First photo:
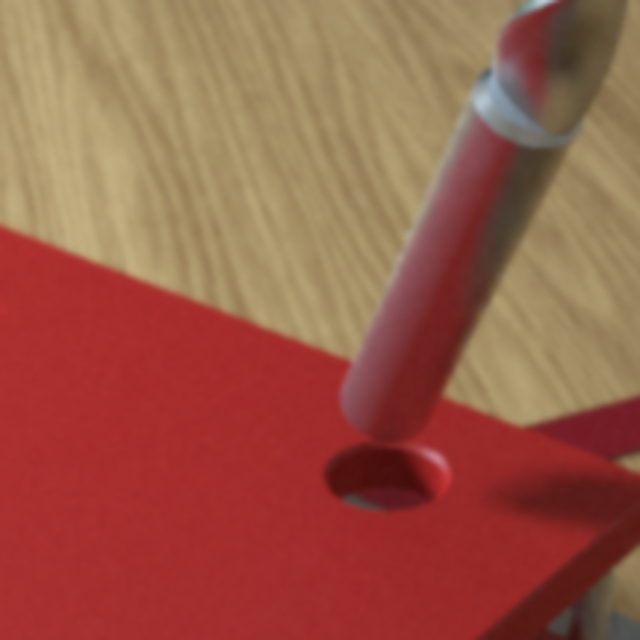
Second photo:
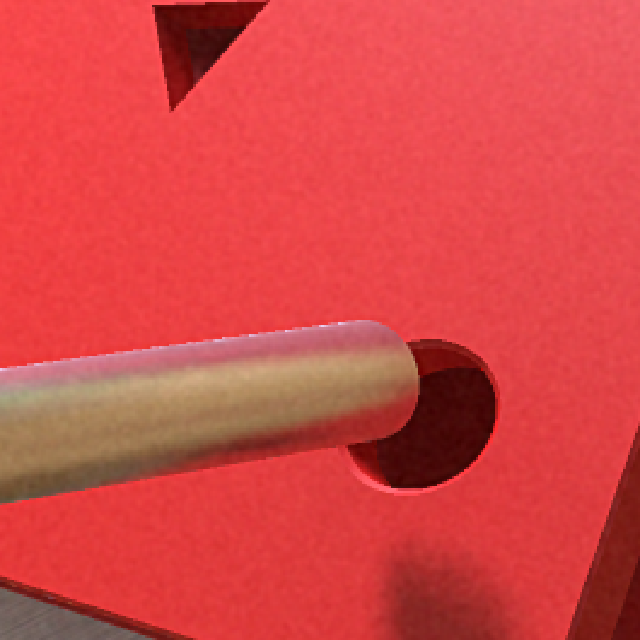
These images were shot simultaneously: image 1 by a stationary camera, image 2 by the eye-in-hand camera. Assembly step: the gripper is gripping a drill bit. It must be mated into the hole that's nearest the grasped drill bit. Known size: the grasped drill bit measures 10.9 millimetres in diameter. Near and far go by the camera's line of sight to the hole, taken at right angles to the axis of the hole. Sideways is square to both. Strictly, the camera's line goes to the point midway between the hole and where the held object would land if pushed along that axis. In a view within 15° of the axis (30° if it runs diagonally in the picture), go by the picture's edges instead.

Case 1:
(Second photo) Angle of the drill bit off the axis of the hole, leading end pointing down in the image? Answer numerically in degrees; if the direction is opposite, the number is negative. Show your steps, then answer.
Leading end at (374, 378)
30 mm back along its center line: (114, 418)
If it were straight, that would be at (185, 266)
The difference has a component of 168.6 px down in the image
At about 12.51 px/mm, that's 168.6 / 12.51 = 13.5 mm
Its back end leans asin(13.5 / 30) = 27° that way, so its leading end points up in the image
Answer: -27

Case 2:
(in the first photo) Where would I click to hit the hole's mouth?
(386, 474)

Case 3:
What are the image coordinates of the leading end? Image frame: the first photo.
(382, 409)

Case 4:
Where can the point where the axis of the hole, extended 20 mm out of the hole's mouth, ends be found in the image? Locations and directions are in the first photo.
(389, 328)

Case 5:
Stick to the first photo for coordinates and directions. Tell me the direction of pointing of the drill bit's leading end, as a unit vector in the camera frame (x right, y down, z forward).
[-0.16, 0.52, 0.84]

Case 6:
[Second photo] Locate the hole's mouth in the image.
(414, 416)

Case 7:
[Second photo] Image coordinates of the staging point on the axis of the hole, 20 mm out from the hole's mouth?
(300, 349)

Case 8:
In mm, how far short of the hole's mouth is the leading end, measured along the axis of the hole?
8.7 mm

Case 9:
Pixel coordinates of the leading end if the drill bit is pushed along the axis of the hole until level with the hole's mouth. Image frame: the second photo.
(422, 406)

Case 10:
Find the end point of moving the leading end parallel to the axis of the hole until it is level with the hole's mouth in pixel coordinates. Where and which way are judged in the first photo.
(382, 470)

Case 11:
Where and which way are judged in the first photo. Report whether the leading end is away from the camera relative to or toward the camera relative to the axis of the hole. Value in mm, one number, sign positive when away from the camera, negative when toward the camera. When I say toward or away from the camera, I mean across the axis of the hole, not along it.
0.9

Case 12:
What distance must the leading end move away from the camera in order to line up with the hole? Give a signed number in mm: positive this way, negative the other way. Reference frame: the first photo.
-0.9
